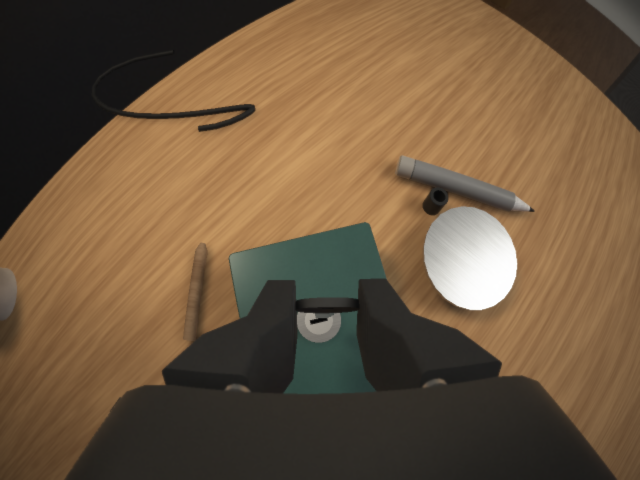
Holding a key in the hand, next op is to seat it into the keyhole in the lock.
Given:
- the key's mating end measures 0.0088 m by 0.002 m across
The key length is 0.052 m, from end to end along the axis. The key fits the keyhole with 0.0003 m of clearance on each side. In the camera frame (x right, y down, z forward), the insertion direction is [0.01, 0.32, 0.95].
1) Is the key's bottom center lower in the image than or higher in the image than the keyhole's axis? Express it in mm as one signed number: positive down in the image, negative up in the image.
-0.7
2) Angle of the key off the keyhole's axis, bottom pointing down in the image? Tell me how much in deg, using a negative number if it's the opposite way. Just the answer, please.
0
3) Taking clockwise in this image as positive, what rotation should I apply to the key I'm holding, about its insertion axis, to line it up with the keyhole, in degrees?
-13°
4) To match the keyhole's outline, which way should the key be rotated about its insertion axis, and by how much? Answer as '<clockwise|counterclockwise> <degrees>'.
counterclockwise 13
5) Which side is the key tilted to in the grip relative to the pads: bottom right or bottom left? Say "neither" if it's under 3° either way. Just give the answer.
neither
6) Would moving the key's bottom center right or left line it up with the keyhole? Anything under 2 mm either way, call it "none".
left
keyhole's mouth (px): (318, 320)
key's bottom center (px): (324, 316)
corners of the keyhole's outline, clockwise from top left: (309, 320), (326, 316), (328, 320), (310, 324)
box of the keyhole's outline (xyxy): [309, 316, 328, 324]
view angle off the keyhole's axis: 4°
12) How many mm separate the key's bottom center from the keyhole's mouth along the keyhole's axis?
Unclear from nearly end-on: probably 12 to 30 mm. A look from the side would settle it.
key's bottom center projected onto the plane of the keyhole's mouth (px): (324, 319)
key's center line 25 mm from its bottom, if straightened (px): (326, 310)
